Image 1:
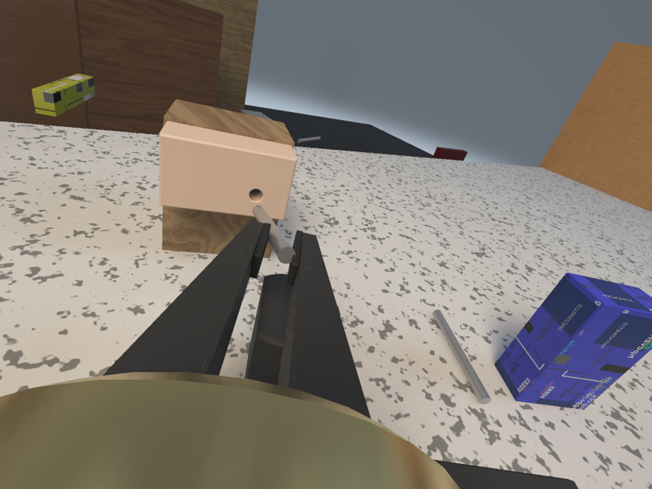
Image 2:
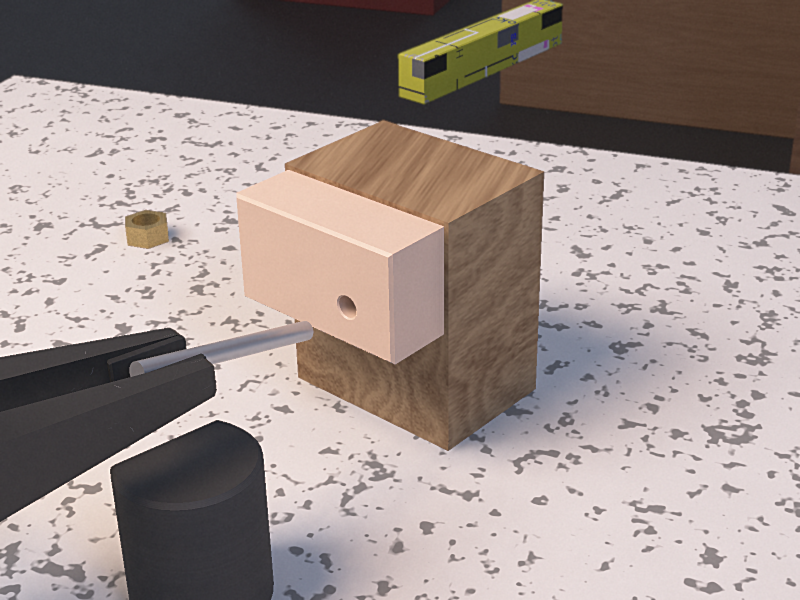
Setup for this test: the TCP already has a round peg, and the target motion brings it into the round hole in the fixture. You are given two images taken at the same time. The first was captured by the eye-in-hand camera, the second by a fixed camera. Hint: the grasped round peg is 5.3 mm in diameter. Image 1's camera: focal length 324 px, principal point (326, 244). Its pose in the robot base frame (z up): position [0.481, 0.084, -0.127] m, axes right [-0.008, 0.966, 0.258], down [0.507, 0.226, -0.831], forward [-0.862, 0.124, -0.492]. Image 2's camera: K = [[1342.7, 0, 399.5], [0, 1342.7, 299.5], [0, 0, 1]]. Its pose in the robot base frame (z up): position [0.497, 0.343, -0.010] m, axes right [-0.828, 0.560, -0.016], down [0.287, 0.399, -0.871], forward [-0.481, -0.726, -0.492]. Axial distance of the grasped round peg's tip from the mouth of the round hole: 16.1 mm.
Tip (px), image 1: (258, 210)
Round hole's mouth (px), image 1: (256, 195)
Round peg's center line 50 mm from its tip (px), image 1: (280, 245)
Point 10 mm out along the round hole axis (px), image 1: (257, 204)
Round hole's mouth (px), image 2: (346, 307)
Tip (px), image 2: (305, 330)
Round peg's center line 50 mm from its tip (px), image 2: (167, 364)
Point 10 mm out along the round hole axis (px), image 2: (321, 321)
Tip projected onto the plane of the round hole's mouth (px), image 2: (346, 307)
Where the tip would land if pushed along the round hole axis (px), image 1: (256, 195)
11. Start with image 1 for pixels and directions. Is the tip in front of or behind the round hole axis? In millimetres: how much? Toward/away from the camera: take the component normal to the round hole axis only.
Behind, 0.1 mm
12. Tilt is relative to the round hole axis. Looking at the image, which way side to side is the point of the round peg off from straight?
Left
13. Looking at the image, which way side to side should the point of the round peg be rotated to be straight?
Right
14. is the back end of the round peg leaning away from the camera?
no
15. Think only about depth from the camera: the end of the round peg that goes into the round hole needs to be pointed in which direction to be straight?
Toward the camera
